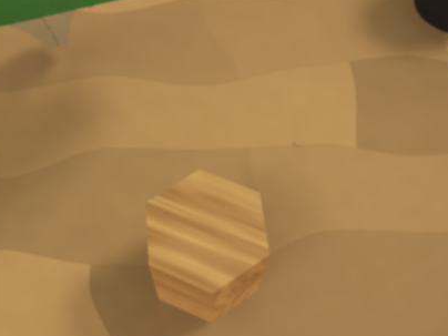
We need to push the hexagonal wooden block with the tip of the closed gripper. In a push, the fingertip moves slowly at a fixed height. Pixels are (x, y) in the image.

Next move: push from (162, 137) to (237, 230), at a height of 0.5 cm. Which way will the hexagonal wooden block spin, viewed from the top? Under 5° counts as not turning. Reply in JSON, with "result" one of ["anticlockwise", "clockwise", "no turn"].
{"result": "clockwise"}
